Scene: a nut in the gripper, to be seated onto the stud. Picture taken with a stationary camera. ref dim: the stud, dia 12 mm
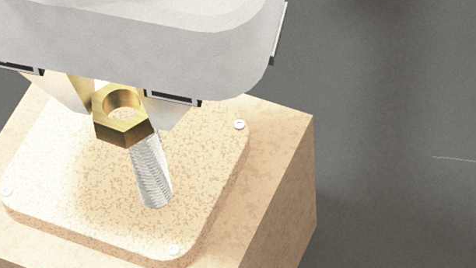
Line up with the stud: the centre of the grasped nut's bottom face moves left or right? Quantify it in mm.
4.9 mm right

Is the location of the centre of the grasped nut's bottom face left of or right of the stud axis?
left

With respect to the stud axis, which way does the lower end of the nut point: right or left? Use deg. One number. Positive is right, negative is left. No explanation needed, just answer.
-2

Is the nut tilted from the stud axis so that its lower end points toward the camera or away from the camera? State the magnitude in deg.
1° away

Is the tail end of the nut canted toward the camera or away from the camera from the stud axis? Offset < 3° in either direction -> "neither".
neither

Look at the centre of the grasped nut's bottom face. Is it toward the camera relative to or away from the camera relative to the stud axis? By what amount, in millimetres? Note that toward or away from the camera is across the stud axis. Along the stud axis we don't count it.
2.2 mm away

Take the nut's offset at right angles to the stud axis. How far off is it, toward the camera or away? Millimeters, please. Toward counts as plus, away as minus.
-2.2 mm

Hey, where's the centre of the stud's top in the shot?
[140, 125]

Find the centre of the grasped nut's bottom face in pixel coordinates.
[124, 122]

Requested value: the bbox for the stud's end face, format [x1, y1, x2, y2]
[123, 111, 157, 139]

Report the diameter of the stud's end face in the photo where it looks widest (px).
35

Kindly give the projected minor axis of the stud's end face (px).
28

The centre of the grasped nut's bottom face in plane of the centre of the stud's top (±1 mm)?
yes

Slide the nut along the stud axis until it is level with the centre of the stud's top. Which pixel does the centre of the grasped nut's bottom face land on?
[124, 123]

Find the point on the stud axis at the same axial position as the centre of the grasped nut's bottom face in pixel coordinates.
[140, 124]

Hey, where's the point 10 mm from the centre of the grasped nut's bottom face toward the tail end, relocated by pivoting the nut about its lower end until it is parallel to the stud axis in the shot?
[120, 104]
